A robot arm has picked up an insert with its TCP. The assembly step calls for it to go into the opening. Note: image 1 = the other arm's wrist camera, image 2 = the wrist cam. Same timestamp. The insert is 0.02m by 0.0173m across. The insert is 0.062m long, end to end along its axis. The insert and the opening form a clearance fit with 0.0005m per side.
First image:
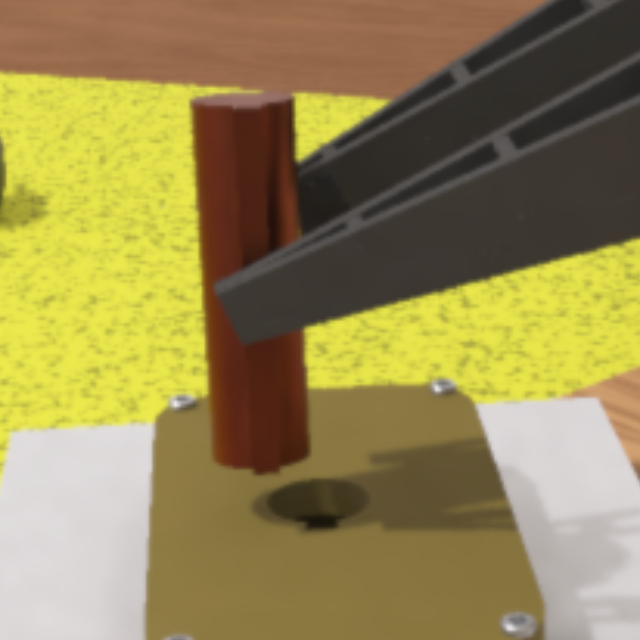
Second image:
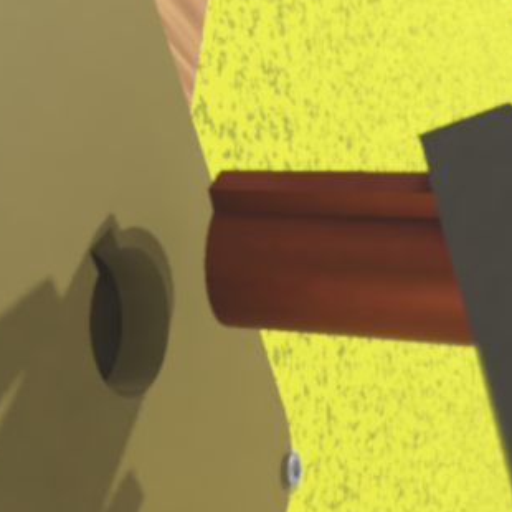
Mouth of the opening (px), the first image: [318, 500]
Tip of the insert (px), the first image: [261, 454]
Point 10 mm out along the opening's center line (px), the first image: [316, 448]
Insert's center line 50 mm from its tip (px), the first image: [245, 168]
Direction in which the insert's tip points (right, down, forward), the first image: [0.04, 0.96, 0.29]
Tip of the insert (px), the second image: [232, 257]
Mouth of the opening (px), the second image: [132, 321]
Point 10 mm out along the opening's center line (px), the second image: [205, 320]
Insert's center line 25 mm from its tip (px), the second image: [436, 267]
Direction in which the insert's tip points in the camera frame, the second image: [-0.92, -0.01, 0.40]
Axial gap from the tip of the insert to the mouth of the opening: 10.7 mm
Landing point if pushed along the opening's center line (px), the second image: [158, 260]
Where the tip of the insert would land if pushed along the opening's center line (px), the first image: [264, 509]
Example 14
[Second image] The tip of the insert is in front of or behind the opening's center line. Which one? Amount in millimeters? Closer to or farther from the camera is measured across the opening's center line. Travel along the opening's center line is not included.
Behind, 6.7 mm
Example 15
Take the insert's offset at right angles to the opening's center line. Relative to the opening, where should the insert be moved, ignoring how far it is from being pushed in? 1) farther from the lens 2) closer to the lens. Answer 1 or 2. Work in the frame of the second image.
2
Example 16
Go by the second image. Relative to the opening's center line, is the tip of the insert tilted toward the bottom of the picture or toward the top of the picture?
Up
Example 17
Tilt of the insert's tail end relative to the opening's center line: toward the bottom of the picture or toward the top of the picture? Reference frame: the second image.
Down
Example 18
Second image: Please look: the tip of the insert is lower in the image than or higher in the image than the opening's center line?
Higher
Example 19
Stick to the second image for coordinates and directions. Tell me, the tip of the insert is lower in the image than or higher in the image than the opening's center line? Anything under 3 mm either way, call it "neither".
Higher
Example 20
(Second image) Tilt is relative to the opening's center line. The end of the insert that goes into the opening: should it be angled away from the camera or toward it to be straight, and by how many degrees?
Away from the camera, 3°
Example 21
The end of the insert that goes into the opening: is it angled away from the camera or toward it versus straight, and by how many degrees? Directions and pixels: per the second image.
Toward the camera, 3°
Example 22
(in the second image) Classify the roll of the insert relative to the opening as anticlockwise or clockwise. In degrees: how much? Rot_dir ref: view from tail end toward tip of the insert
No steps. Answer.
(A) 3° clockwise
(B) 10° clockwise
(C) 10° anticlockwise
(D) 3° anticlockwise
D
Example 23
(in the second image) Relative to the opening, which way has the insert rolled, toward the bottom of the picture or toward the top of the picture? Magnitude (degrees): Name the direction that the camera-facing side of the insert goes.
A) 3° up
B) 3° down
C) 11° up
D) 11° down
B
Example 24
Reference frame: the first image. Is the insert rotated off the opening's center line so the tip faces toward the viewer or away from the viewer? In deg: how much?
Toward, 6°
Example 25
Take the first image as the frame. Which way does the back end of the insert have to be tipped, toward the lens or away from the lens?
Toward the lens
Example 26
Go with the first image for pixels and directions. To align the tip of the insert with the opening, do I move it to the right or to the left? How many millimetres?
Right, 9.6 mm
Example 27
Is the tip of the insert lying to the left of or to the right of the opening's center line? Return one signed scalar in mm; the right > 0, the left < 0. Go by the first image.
-9.6
